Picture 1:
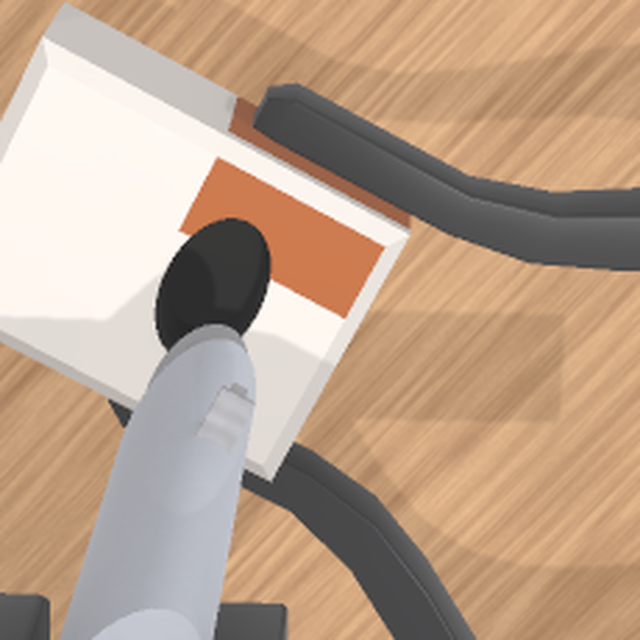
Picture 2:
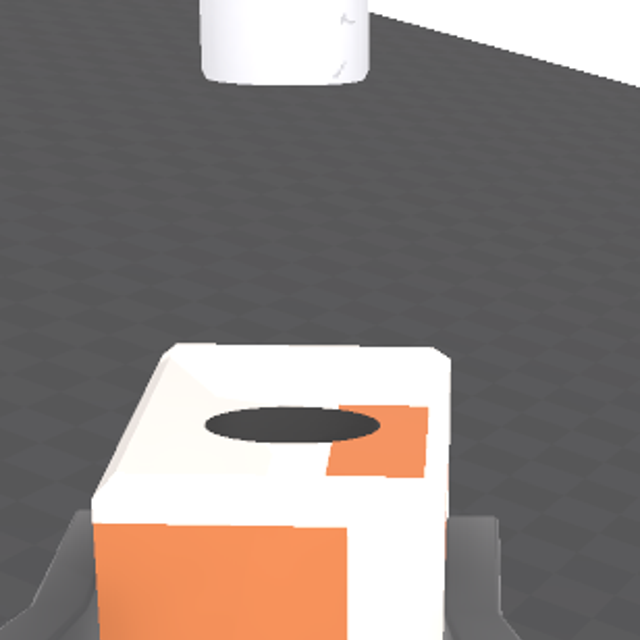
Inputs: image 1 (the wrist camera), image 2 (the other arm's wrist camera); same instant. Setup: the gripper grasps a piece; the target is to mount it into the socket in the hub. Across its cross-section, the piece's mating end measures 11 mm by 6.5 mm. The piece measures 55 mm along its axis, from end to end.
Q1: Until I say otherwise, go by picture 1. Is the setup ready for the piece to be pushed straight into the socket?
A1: Yes. It's lined up and straight, so push it straight in.

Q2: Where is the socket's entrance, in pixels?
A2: [212, 291]

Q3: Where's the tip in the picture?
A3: [195, 391]

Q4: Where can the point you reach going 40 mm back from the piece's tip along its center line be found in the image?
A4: [140, 614]

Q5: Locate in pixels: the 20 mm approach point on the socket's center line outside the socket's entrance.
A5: [193, 369]

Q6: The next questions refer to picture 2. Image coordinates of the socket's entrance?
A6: [292, 424]

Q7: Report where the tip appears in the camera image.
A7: [285, 77]

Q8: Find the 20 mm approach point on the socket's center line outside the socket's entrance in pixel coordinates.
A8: [286, 143]

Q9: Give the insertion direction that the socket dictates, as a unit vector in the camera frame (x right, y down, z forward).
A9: [-0.01, 0.92, 0.39]

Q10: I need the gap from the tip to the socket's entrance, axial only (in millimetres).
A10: 24 mm

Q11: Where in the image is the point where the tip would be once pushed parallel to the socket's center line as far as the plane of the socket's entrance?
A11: [292, 426]

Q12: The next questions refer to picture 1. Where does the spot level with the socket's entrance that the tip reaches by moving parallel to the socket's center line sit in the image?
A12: [218, 293]

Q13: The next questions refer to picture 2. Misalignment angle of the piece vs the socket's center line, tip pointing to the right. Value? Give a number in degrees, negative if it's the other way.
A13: 0
